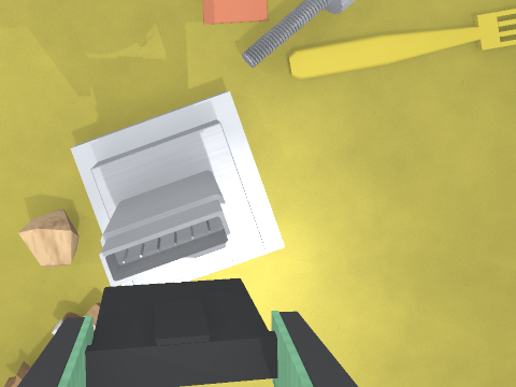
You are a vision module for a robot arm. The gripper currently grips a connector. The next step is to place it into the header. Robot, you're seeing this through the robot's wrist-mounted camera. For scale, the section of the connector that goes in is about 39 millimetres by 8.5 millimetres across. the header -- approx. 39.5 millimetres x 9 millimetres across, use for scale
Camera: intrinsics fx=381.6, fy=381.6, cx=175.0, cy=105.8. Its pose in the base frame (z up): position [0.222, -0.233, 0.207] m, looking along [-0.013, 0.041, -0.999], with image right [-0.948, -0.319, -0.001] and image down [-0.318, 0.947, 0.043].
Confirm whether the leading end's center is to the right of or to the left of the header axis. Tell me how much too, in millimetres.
2.7 mm right

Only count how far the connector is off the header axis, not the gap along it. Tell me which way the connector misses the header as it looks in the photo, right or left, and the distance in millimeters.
Right, 2.7 millimeters

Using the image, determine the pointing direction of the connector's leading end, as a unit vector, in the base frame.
[0.06, 0.05, -1.00]

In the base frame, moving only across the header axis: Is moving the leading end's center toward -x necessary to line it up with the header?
no

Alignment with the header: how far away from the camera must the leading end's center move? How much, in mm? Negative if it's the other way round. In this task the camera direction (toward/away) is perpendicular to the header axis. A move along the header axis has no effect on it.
-6.9

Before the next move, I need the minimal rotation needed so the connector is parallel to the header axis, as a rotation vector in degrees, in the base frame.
[-3, 4, 0]

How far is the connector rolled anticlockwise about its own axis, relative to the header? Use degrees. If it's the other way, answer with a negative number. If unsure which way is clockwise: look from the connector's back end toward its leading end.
-18

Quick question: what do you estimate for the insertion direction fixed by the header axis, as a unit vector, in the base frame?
[0.00, 0.00, -1.00]

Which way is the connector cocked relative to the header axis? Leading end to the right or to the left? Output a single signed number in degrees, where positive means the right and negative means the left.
-4

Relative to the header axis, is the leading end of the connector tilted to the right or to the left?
left

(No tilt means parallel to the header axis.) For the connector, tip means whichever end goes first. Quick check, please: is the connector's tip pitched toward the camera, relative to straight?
No

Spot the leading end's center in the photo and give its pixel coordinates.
(174,296)

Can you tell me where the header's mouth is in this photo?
(166,249)

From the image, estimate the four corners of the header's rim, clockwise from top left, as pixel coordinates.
(104,256), (219,215), (228,241), (114,282)

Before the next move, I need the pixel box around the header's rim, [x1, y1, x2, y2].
[104, 215, 228, 282]

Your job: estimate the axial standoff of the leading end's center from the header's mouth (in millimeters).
15.9

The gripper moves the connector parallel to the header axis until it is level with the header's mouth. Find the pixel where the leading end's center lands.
(174,270)

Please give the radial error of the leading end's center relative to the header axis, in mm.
7.4

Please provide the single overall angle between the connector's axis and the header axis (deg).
5
